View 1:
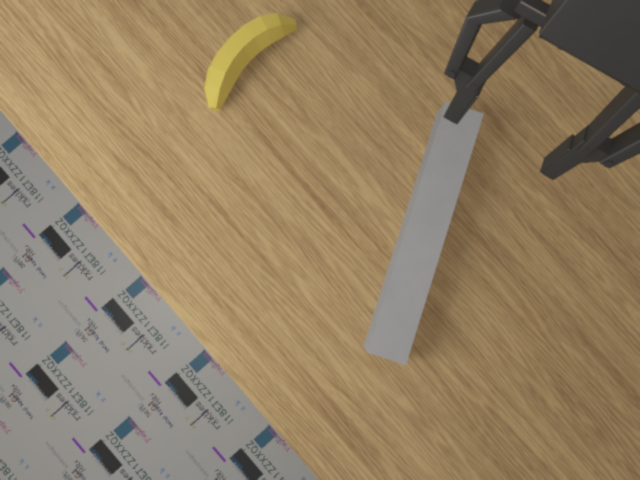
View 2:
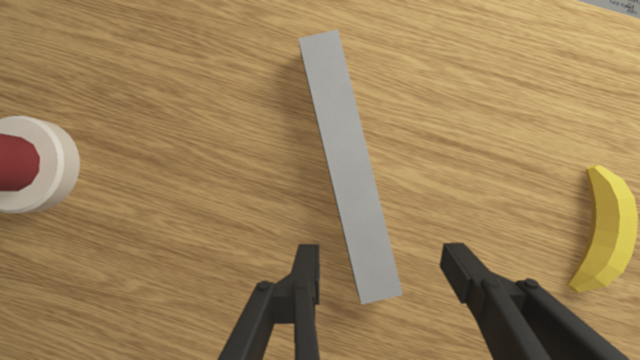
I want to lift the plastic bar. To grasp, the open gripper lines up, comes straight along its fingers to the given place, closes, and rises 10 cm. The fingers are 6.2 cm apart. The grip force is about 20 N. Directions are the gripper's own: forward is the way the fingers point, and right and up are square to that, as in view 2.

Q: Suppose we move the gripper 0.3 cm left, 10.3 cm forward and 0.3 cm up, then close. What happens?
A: The fingers miss it, and close on air.
